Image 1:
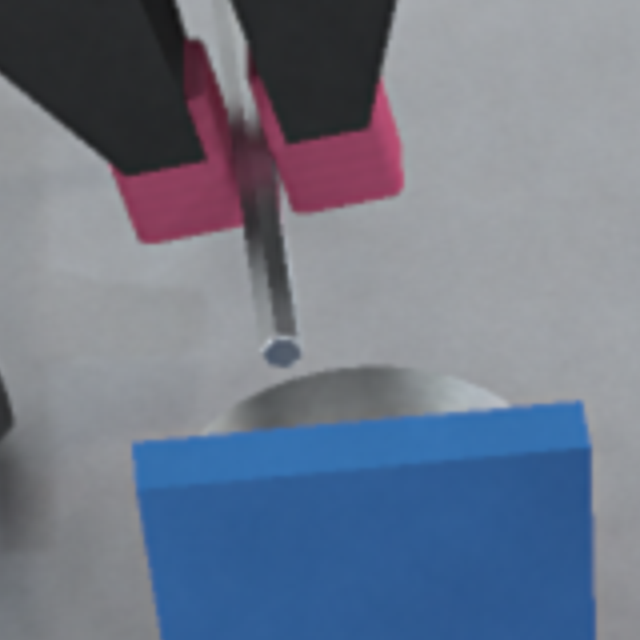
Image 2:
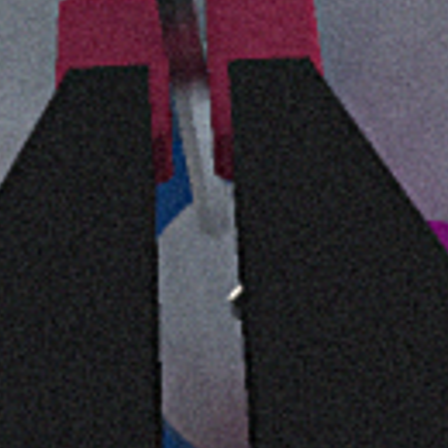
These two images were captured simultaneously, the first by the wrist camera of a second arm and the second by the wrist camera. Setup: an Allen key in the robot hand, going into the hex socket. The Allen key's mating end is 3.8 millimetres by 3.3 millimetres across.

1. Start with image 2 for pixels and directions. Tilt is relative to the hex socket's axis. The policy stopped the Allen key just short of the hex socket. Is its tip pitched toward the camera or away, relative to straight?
Its tip is pitched toward the camera.

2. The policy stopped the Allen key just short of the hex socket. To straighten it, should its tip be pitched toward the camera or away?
Its tip should be pitched away from the camera.

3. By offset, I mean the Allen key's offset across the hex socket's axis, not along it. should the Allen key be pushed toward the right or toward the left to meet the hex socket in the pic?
toward the right

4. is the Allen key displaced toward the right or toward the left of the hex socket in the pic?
toward the left

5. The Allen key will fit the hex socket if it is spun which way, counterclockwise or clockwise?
counterclockwise

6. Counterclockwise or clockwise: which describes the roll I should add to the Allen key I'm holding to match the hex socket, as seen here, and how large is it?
Counterclockwise, 12°.

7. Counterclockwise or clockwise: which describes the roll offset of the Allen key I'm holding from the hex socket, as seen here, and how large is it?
Clockwise, 12°.
